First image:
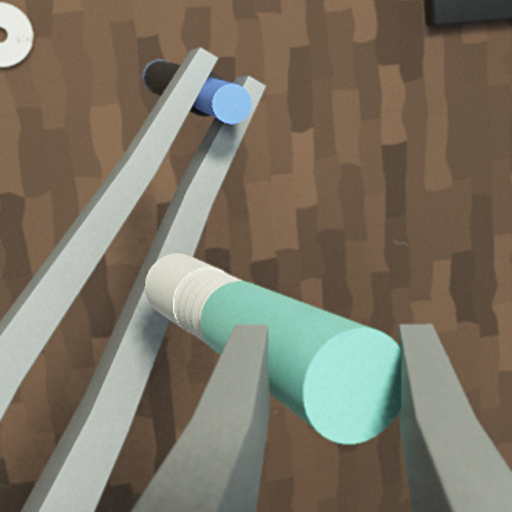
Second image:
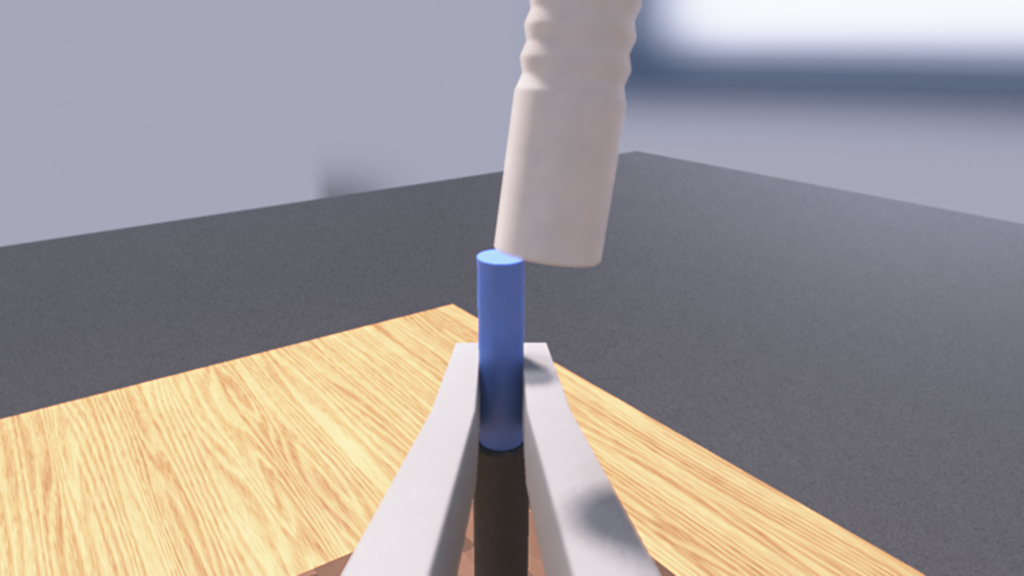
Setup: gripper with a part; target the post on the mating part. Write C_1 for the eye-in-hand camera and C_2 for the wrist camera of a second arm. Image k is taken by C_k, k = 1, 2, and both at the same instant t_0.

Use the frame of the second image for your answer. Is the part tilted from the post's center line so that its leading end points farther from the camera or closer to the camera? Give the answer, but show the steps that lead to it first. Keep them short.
If it were straight, the part would be seen about 72° from end-on
It's seen about 81° from end-on
Its rear end leans 81 - 72 = 9° farther from the camera, so its leading end points closer to the camera
Final answer: Closer

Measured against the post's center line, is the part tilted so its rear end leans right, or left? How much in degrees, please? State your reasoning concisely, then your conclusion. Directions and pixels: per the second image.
Leading end at [547, 255]
20 mm back along its center line: [572, 80]
If it were straight, that would be at [551, 78]
The difference has a component of 23.2 px right
At about 9.12 px/mm, that's 23.2 / 9.12 = 2.5 mm
Its rear end leans asin(2.5 / 20) = 7° that way, so its leading end points left
Final answer: 7° right

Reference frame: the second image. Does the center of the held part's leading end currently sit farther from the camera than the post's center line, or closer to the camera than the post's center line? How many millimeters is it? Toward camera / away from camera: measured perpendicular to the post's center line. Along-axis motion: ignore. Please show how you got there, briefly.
Leading end at [547, 255], post at [501, 256]
Gap along the axis ≈ 12.0 mm
Pushed straight on, it lands at [545, 348]
Its miss has a component of 88.9 px closer to the camera
Scale that way ≈ 2.43 px/mm
Offset = 88.9 / 2.43 = 36.6 mm
Final answer: 36.6 mm closer

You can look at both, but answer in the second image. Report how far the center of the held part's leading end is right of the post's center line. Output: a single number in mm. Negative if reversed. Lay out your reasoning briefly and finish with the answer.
Leading end at [547, 255], post at [501, 256]
Gap along the axis ≈ 12.0 mm
Pushed straight on, it lands at [545, 348]
Its miss has a component of 43.6 px right
Scale that way ≈ 6.82 px/mm
Offset = 43.6 / 6.82 = 6.4 mm
Final answer: +6.4
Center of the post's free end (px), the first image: [232, 103]
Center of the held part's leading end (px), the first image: [175, 284]
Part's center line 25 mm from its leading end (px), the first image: [218, 308]
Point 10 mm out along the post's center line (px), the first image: [241, 107]
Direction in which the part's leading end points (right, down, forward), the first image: [-0.44, -0.11, 0.89]
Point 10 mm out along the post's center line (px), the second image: [501, 198]
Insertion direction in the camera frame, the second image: [0.00, 0.94, 0.35]
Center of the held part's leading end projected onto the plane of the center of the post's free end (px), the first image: [168, 271]

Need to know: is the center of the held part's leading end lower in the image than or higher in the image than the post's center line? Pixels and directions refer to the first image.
Lower

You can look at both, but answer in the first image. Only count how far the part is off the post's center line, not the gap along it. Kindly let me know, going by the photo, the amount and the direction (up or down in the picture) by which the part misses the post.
Down, 34.4 mm
